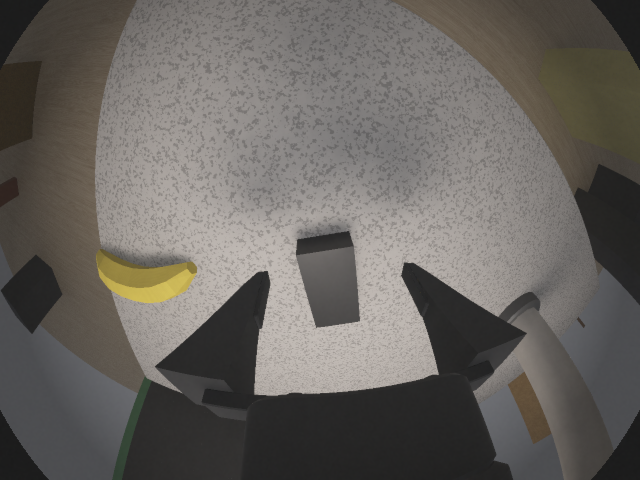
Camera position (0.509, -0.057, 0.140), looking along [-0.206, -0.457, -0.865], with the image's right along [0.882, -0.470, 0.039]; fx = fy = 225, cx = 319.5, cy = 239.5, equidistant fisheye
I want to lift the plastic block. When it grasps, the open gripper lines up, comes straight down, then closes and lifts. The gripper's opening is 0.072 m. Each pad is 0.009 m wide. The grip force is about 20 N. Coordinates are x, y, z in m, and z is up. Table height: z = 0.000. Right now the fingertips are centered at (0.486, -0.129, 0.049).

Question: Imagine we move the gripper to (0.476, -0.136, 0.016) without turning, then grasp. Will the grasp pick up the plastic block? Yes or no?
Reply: Yes

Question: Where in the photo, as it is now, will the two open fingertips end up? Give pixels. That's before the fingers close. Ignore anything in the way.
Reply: (270, 259) and (376, 253)

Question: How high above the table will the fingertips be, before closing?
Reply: 0.016 m
